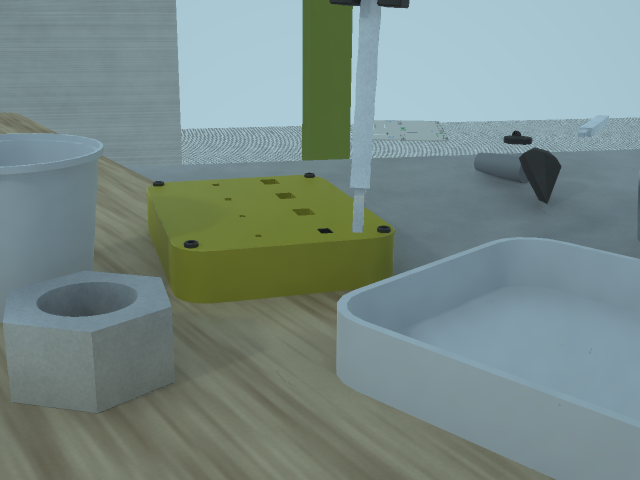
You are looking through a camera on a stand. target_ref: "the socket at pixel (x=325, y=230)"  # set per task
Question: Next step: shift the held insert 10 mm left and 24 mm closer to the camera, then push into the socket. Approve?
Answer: Not yet. That move goes the wrong way. Swing the held insert's top 2.0° left, pivoting on its tip. Roll it 21.5° counterclockwise, as seen from its top. Move the held insert 10 mm left and 24 mm farther from the camera. Then push it straight in.
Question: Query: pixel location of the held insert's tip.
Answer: [357, 230]
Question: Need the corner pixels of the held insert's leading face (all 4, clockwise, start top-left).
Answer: [352, 228], [363, 229], [362, 232], [351, 232]
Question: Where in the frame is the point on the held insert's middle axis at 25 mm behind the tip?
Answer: [362, 148]
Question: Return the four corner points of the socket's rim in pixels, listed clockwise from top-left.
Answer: [317, 229], [328, 228], [333, 232], [322, 233]
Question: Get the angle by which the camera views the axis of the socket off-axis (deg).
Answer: 74.0
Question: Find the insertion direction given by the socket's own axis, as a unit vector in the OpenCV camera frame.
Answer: [-0.01, 0.96, 0.29]
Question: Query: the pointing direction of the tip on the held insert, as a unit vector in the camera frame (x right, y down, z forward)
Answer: [-0.05, 0.97, 0.26]
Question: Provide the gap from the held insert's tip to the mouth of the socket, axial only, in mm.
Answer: 7
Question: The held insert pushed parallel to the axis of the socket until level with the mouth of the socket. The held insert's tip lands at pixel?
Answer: [357, 253]
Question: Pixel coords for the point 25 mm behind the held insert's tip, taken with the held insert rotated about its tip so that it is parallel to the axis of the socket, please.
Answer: [359, 148]
